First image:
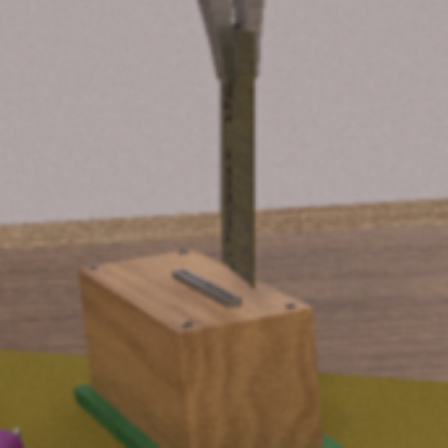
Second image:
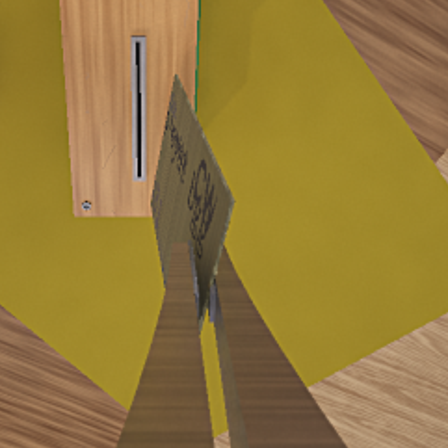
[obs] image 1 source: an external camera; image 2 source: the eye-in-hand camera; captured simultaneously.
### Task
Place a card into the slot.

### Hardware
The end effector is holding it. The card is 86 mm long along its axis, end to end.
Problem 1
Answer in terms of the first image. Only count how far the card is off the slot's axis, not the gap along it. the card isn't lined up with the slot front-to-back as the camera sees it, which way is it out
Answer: forward, toward the camera

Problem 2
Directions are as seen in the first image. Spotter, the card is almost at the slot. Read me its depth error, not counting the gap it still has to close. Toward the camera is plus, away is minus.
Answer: +6 mm

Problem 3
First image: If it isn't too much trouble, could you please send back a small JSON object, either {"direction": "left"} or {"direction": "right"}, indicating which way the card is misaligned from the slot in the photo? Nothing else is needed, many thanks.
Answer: {"direction": "right"}

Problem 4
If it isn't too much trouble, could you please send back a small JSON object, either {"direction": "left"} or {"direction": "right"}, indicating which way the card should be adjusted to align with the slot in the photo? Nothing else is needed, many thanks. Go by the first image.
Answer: {"direction": "left"}

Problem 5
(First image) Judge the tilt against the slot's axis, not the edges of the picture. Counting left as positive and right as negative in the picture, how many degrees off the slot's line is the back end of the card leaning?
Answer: -4.7°

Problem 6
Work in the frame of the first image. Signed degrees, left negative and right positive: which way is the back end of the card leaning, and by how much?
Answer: +4.7°

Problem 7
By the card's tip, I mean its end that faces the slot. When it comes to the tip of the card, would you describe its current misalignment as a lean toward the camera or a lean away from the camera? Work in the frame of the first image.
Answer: Toward
